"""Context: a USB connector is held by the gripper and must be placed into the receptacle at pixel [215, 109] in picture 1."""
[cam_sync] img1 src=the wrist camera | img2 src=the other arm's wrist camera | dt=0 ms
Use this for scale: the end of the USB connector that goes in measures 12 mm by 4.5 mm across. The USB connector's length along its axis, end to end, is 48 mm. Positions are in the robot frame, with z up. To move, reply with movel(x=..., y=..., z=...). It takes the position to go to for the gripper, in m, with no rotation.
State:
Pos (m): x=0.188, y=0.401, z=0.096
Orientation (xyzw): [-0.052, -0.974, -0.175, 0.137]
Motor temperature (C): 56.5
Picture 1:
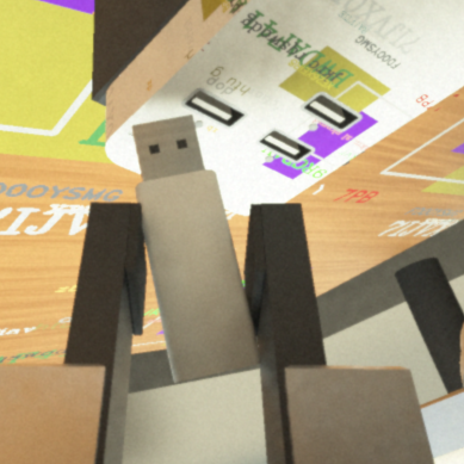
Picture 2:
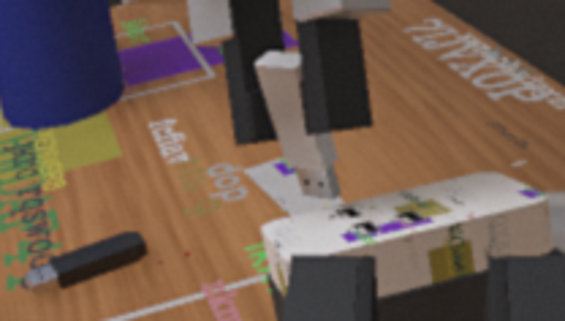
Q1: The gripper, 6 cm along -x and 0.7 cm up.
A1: movel(x=0.128, y=0.401, z=0.103)
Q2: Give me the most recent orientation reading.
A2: [-0.052, -0.974, -0.175, 0.137]
